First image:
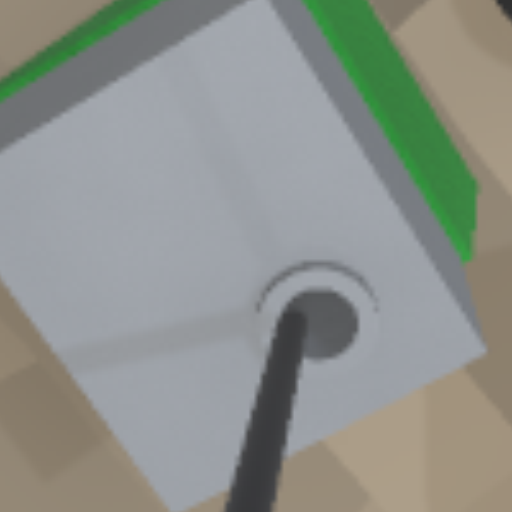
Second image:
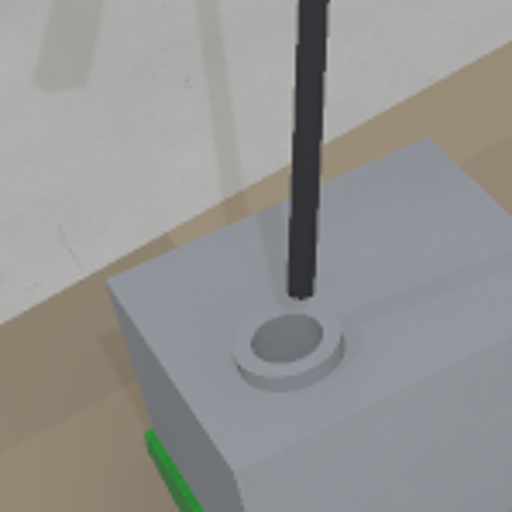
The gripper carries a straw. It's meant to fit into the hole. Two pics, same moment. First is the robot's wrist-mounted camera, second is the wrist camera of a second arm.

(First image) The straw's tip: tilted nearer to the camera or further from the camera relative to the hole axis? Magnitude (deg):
Further, 12°
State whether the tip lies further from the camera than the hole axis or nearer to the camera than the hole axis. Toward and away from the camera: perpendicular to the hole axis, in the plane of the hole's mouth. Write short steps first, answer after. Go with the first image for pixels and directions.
The first image: tip at [292, 324], hole at [318, 324]
The second image: tip at [300, 291], hole at [287, 338]
Let g be the gap along the axis, d the offset away from the first image's camera, and s the offset to the right in the first image
s ≈ -3.6 mm
In the first image it looks -0.2 mm out along the axis: 0.42 g + 0.91 d + 0.02 s = -0.2
In the second image it looks 6.5 mm out along the axis: 0.75 g + 0.15 d - 0.64 s = 6.5
Solving: g = 6.2 mm, d = -3.0 mm
So: Nearer
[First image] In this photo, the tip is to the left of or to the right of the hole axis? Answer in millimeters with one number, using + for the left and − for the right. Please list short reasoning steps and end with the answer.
Tip at [292, 324], hole at [318, 324]
Gap along the axis ≈ 6.2 mm
Pushed straight in, it lands at [292, 305]
Its miss has a component of 25.6 px to the left
Scale that way ≈ 7.05 px/mm
Offset = 25.6 / 7.05 = 3.6 mm
So: 3.6
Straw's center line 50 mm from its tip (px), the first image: [268, 426]
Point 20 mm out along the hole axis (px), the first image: [322, 389]
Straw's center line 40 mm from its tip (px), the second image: [310, 72]
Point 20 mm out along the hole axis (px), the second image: [261, 240]
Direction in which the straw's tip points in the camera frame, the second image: [-0.09, 0.84, 0.53]
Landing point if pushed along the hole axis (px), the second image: [307, 320]
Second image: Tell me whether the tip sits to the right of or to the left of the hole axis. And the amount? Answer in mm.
Right, 3.8 mm
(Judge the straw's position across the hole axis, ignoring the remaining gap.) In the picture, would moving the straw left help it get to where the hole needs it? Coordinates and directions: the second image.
Yes
